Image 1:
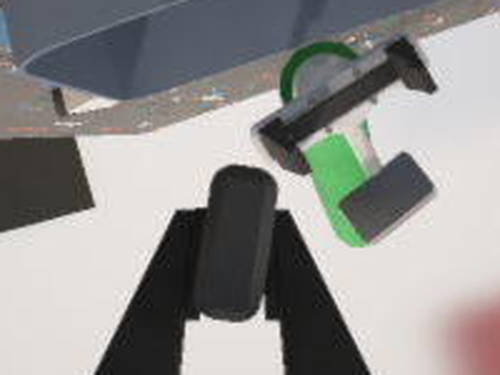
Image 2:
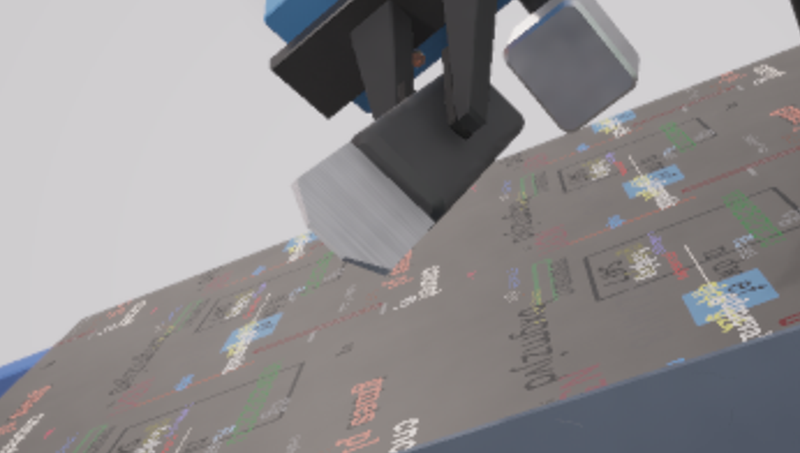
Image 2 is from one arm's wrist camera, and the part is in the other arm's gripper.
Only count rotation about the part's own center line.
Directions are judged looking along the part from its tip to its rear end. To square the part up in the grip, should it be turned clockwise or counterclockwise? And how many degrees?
Clockwise, 8 degrees
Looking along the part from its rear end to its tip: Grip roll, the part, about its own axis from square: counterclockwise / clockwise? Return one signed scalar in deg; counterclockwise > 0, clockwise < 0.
-8
